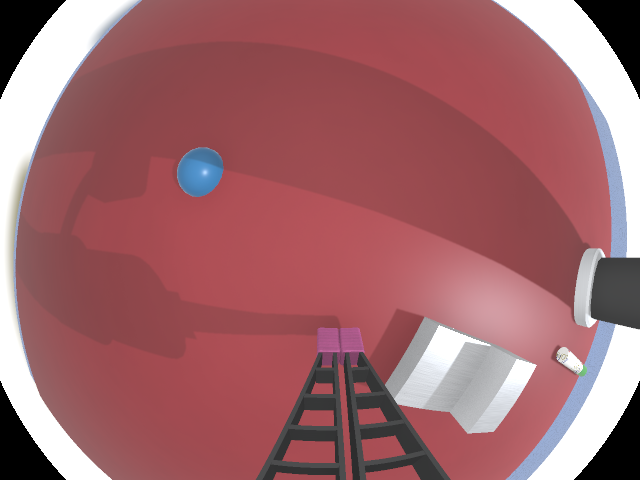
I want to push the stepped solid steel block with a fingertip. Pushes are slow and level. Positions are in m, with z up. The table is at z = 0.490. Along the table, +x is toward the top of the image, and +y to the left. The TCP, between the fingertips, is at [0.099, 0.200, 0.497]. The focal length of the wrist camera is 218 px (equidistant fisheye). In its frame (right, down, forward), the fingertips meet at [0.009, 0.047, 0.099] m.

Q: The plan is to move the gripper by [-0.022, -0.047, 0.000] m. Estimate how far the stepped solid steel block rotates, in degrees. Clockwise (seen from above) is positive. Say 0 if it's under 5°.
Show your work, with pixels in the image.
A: The push goes from [338, 335] to [420, 363].
In the image, it goes mostly right.
The center of mass is at [469, 379]. Projected to the push's height, it's at [463, 374].
The push's line passes through the center of mass.
Pushing right, through the center of mass, slides it with almost no turn.
Answer: 0
